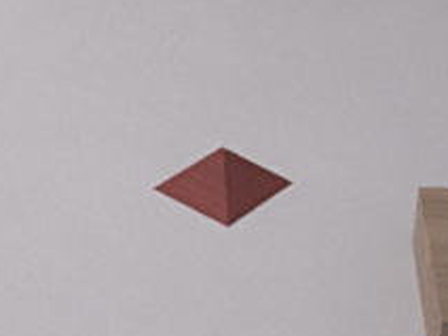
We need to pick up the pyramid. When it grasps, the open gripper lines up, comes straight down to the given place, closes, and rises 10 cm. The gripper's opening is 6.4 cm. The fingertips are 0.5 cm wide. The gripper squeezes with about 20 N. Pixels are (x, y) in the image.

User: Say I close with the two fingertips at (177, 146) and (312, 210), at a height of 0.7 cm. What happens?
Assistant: It slips out of the fingers as they lift.
